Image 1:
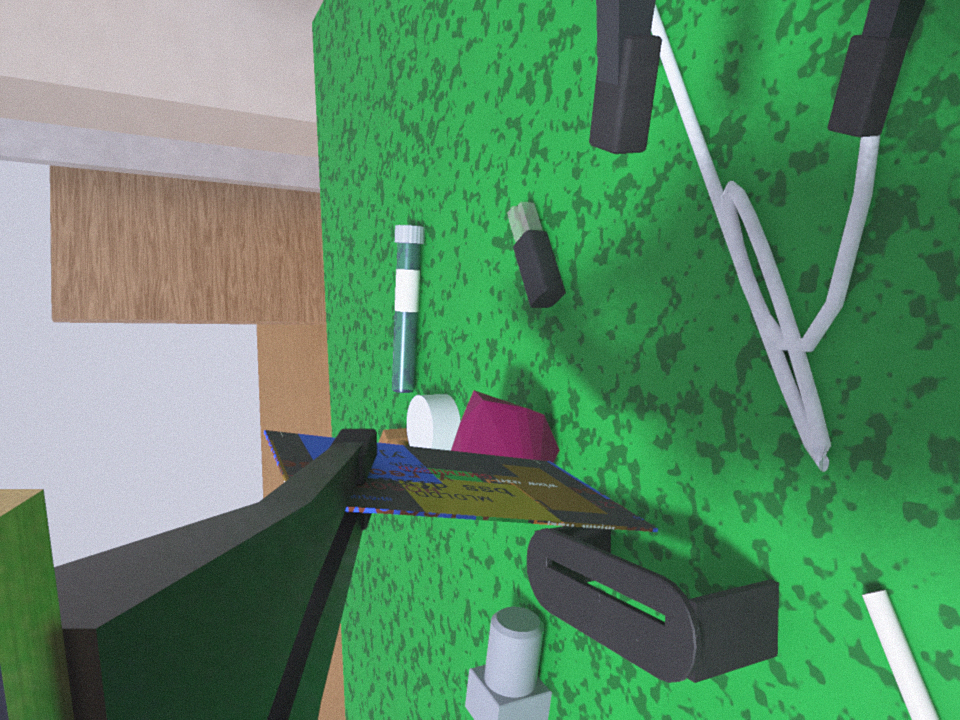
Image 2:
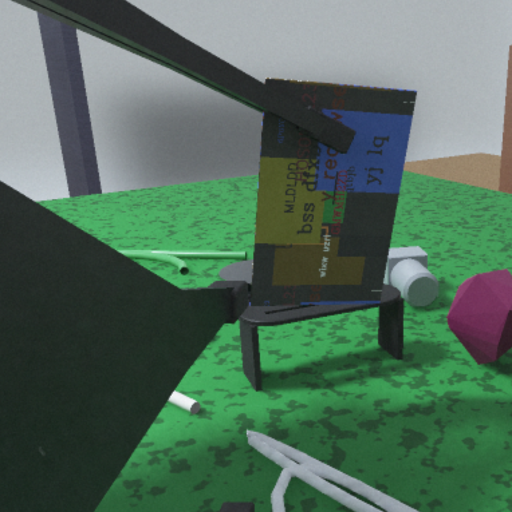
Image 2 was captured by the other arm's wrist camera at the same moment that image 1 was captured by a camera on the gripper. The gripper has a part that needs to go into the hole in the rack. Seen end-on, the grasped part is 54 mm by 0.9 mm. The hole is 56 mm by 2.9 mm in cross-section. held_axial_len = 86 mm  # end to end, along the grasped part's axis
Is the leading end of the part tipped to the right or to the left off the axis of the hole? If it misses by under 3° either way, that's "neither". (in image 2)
Left
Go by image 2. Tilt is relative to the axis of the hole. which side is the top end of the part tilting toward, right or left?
right
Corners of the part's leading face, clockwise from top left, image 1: (552, 462), (655, 526), (654, 530), (552, 465)
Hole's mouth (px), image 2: (322, 303)
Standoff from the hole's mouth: 13.9 mm
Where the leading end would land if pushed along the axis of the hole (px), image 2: (317, 336)
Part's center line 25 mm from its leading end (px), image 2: (323, 248)
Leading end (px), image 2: (316, 304)
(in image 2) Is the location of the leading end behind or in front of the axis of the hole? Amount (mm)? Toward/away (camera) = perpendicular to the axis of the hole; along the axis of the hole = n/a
In front, 37.7 mm
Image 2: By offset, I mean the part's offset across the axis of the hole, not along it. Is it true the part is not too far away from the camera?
Yes
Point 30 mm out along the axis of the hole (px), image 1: (515, 606)
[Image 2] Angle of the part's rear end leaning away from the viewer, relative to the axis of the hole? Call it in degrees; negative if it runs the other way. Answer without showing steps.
-7
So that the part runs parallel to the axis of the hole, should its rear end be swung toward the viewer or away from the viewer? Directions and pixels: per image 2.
Away
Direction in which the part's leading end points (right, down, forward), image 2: [-0.13, 0.87, 0.48]
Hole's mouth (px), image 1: (598, 588)
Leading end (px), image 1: (597, 492)
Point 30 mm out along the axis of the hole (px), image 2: (320, 240)
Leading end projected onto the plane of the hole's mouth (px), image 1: (636, 487)
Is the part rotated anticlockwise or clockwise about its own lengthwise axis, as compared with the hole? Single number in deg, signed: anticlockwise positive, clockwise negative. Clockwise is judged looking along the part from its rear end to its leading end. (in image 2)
-8
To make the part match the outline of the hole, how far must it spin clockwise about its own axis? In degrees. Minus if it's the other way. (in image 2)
-8
